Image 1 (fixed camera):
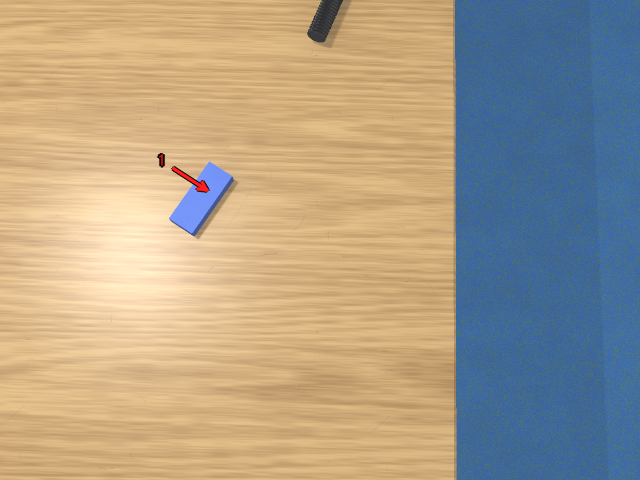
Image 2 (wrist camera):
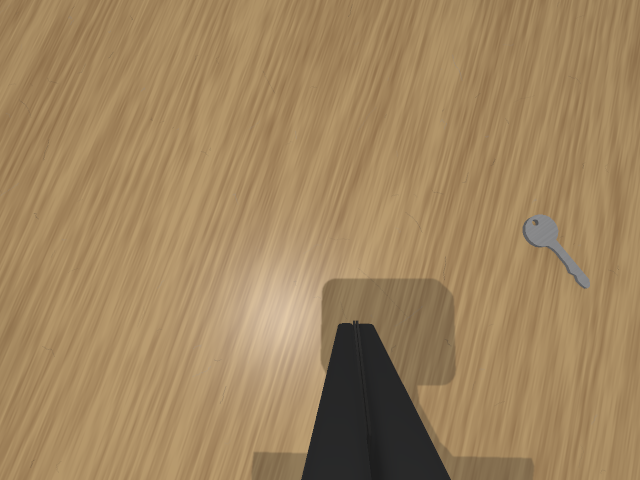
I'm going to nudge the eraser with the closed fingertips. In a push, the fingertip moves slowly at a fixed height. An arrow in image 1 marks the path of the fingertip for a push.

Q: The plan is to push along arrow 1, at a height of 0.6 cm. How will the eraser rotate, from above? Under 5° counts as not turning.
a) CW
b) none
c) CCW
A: a

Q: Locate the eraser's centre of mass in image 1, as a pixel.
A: (201, 199)
